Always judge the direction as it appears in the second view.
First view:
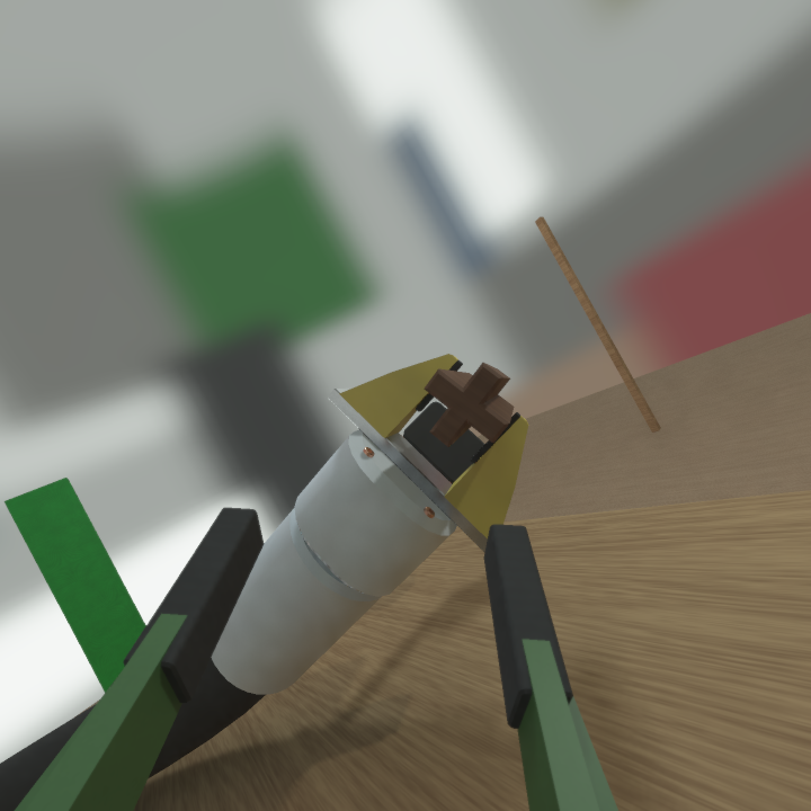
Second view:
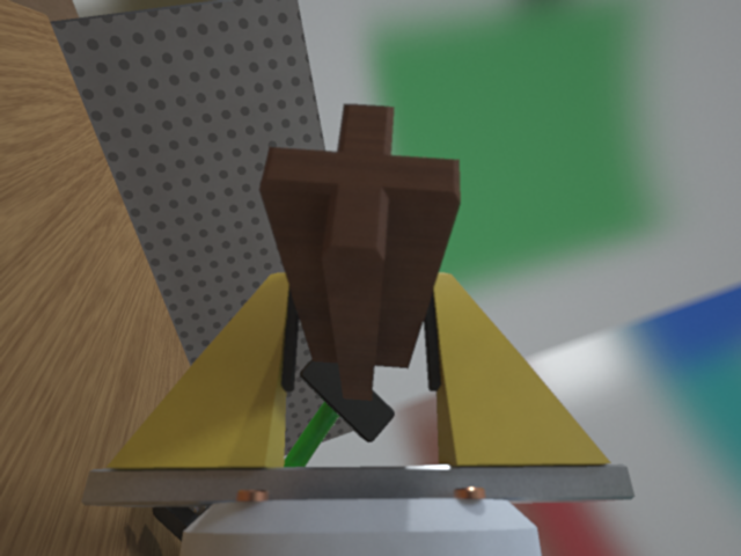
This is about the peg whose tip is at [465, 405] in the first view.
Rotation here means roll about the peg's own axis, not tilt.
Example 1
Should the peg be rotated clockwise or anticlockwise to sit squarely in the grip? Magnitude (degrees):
5° anticlockwise
